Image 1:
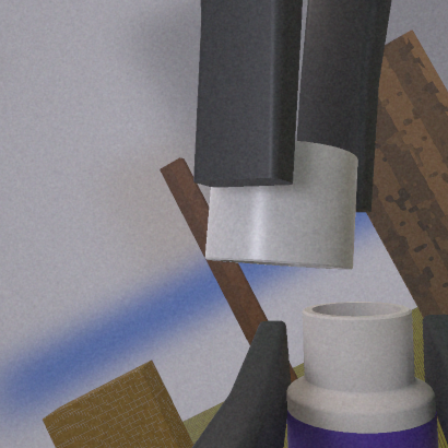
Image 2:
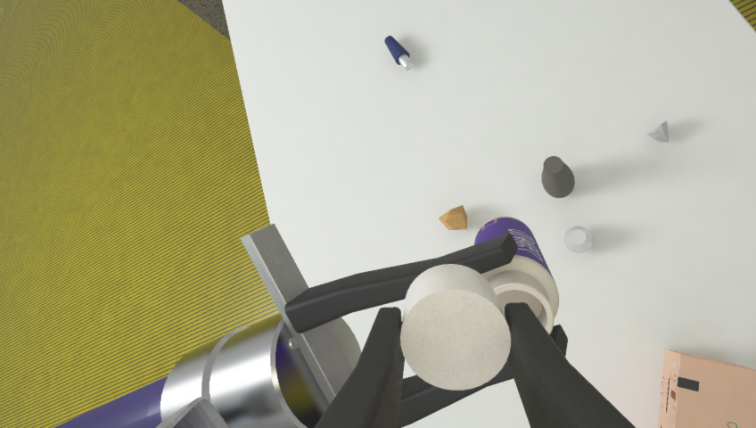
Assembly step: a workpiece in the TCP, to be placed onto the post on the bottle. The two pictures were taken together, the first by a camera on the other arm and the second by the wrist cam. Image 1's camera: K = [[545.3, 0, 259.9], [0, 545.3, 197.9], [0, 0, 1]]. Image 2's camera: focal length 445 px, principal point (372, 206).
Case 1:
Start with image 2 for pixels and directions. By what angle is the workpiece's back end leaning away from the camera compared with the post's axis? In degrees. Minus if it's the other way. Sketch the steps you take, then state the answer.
If it were straight, the workpiece would be seen about 22° from end-on
It's seen about 24° from end-on
Its back end leans 24 - 22 = 2° away from the camera, so its leading end points toward the camera
Final answer: 2
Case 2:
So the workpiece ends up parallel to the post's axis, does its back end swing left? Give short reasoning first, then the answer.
Leading end at (450, 307)
20 mm back along its center line: (454, 339)
If it were straight, that would be at (444, 336)
The difference has a component of 10.0 px right
At about 3.94 px/mm, that's 10.0 / 3.94 = 2.5 mm
Its back end leans asin(2.5 / 20) = 7° that way, so its leading end points left
Final answer: Yes
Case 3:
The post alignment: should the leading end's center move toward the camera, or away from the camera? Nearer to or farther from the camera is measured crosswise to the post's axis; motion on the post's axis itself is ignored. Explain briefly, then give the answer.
Image 2: leading end at (450, 307), post at (515, 318)
Image 1: leading end at (278, 264), post at (356, 308)
Let g be the gap along the axis, d the offset away from image 2's camera, and s the offset to the right in image 2
s ≈ -19.5 mm
In image 2 it looks -4.4 mm out along the axis: 0.38 g + 0.91 d + 0.15 s = -4.4
In image 1 it looks 8.3 mm out along the axis: 0.99 g - 0.07 d + 0.13 s = 8.3
Solving: g = 10.5 mm, d = -6.0 mm
Final answer: Away
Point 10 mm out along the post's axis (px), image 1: (354, 261)
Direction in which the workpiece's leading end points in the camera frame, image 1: [-0.07, 0.99, -0.14]
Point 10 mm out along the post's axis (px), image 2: (517, 331)
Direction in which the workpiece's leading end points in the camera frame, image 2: [0.12, -0.19, 0.98]
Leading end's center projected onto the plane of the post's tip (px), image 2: (453, 295)
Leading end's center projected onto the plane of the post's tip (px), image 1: (280, 321)
